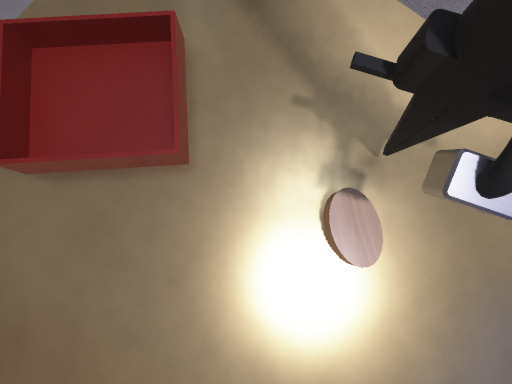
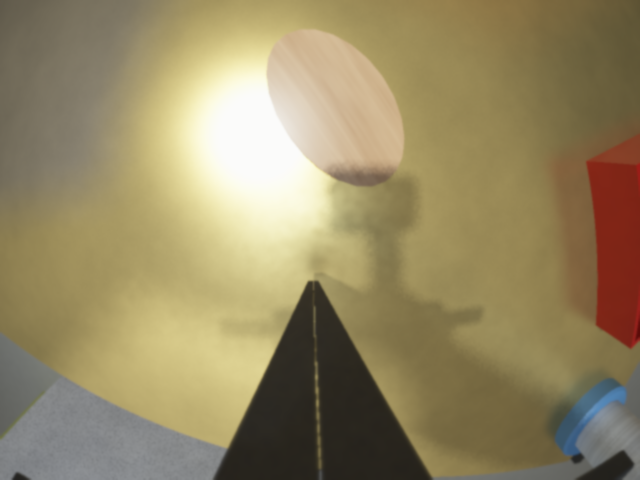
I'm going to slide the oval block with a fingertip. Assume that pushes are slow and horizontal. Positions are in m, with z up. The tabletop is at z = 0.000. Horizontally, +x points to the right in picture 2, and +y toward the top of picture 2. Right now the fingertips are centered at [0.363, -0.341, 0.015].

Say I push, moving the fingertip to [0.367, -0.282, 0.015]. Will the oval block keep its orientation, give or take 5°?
Yes.

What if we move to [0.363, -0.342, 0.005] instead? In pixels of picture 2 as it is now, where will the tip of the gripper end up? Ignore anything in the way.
[313, 281]

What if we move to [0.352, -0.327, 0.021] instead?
[285, 261]
